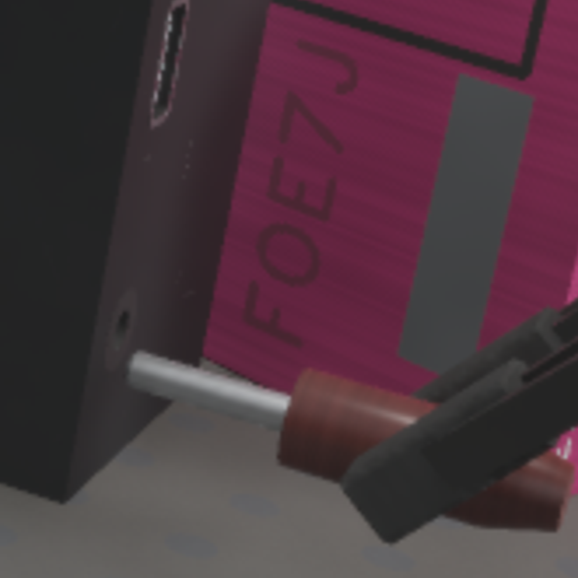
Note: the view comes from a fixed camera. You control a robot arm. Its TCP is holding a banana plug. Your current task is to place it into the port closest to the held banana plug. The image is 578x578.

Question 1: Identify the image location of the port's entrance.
(120, 329)

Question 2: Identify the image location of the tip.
(129, 367)

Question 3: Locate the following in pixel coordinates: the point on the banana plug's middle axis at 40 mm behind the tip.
(514, 482)

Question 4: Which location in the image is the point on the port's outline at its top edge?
(126, 310)

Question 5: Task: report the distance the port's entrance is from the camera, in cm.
24.1 cm

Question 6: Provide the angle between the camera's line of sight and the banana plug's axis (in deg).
76°

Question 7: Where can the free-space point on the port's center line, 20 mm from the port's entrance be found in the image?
(303, 383)

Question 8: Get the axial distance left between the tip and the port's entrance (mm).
2.2 mm

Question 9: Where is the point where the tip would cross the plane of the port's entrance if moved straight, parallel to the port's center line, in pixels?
(110, 361)

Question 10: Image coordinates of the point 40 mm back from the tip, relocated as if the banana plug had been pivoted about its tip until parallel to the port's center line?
(514, 482)
